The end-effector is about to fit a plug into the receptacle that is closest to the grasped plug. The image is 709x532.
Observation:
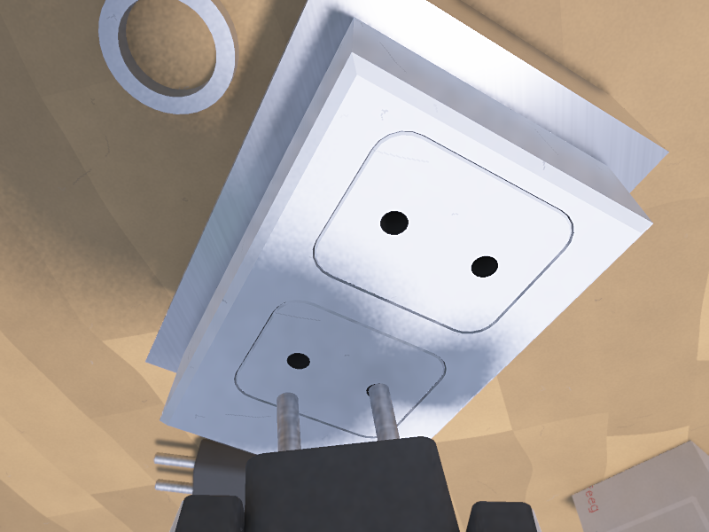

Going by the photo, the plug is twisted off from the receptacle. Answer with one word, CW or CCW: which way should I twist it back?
CW

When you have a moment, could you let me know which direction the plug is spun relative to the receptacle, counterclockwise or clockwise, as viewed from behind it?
Counterclockwise

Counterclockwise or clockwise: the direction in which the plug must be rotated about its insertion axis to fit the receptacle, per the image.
clockwise

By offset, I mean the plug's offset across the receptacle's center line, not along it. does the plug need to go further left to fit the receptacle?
no

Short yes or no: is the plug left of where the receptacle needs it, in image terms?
Yes

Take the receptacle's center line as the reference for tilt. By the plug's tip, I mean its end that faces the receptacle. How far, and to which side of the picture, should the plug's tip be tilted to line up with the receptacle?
8° to the right

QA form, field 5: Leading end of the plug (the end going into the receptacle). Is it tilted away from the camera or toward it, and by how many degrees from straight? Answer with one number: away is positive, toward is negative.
-3°

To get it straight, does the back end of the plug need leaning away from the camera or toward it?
Toward the camera
